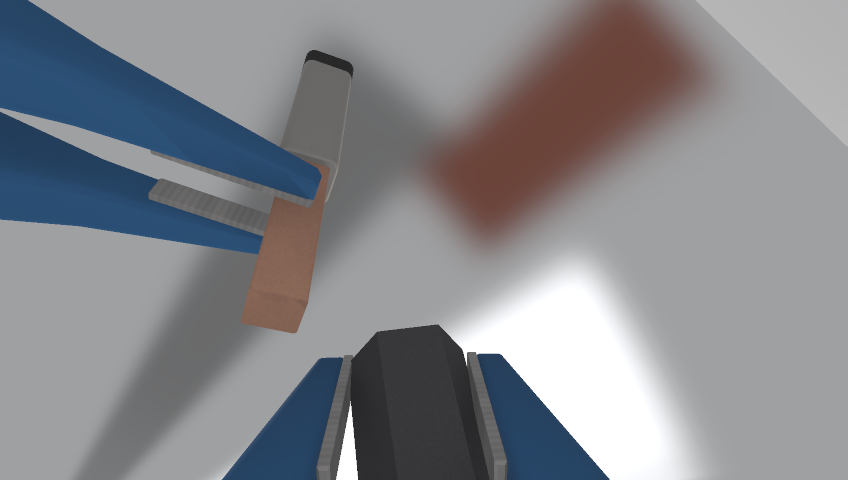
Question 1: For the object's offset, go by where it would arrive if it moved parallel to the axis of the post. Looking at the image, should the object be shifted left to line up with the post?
Yes
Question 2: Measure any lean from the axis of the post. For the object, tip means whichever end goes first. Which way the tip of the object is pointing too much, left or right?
It points too much to the left.
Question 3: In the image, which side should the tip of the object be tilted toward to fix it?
Right
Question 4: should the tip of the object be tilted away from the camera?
yes
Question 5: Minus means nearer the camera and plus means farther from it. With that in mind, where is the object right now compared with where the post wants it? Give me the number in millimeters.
+8.4 mm
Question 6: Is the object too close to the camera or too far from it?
Too far
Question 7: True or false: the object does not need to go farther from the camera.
True
